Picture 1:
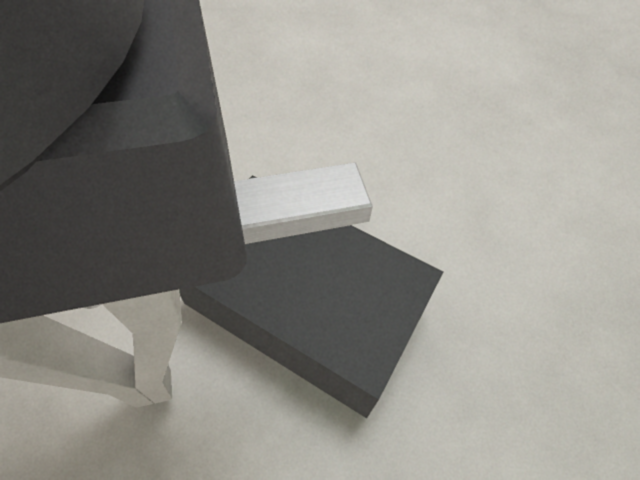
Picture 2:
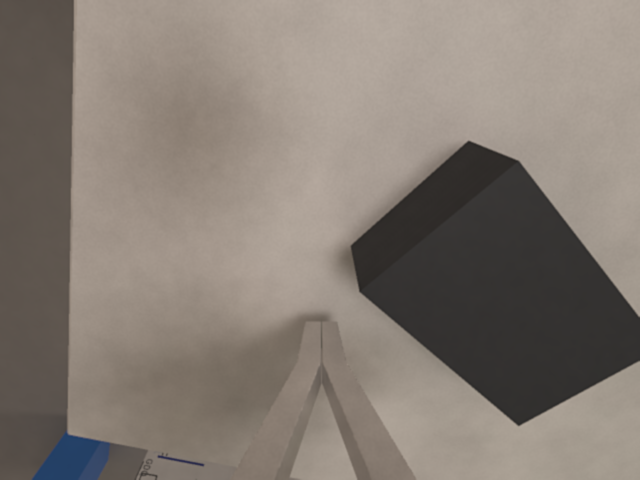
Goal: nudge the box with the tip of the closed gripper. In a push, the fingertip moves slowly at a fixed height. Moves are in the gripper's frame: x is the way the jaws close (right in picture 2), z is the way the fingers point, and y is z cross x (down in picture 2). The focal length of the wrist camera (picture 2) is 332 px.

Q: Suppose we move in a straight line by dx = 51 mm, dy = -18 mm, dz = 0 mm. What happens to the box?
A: It slides along with almost no turn.

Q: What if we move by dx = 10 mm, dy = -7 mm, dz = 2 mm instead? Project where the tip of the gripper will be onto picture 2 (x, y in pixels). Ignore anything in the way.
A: (346, 316)
